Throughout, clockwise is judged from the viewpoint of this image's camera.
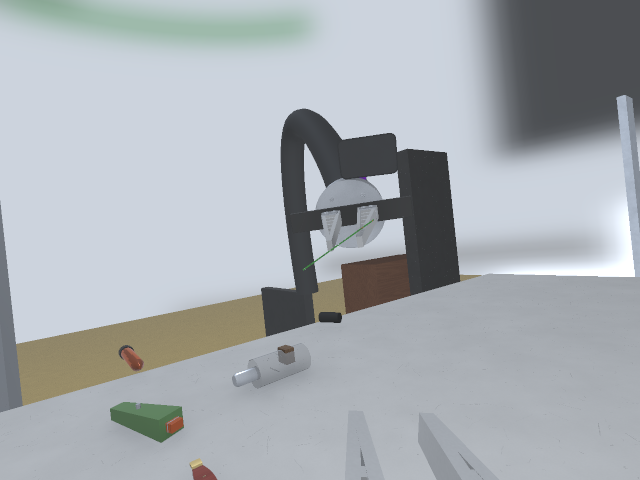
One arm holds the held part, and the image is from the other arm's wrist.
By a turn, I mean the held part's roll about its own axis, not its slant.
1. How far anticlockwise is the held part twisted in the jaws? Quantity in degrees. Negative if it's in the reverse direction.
28
